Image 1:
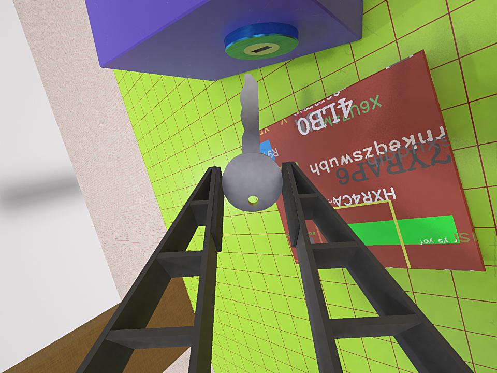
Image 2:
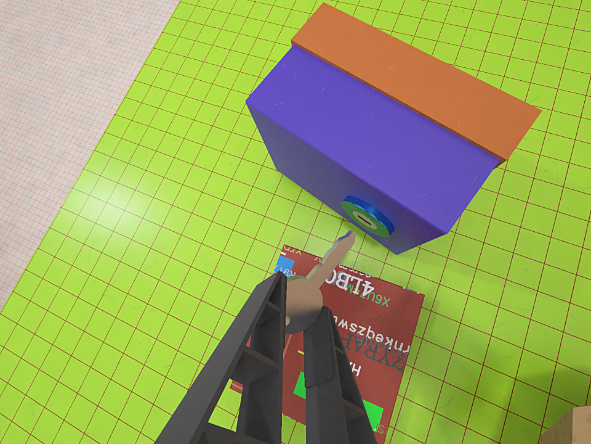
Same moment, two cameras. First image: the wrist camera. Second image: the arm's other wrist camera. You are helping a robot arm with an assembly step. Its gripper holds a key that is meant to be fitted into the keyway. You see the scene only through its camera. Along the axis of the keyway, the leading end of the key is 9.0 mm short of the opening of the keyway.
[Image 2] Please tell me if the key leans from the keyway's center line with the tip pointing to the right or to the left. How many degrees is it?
1° right
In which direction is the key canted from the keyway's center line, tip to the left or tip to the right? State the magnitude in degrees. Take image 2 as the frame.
1° right
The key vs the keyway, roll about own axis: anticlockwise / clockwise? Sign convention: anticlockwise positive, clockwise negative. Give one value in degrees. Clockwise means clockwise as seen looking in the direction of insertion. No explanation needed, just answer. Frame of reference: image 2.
-39
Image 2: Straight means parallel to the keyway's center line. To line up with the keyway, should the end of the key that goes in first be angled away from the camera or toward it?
toward
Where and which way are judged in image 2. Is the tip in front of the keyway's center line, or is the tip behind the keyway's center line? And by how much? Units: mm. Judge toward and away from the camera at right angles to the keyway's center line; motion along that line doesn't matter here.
8.1 mm in front
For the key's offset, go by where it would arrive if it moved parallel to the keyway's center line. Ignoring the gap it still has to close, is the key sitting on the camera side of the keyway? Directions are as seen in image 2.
Yes
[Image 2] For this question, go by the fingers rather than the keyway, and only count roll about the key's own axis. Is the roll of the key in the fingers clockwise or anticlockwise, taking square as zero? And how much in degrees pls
0°
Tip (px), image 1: (247, 74)
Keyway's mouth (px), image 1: (261, 49)
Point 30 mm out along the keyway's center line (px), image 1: (266, 136)
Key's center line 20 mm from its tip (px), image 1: (250, 135)
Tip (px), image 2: (352, 231)
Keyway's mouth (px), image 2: (364, 220)
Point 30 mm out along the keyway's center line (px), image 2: (323, 274)
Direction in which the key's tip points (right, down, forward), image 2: [0.64, -0.76, 0.12]
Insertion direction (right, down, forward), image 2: [0.62, -0.78, 0.10]
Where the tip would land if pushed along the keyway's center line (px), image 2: (365, 214)
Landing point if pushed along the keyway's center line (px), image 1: (245, 45)
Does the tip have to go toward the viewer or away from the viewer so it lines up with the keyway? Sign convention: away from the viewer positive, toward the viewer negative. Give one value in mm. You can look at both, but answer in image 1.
+6.1
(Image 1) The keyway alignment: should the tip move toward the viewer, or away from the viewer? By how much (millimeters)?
6.1 mm away
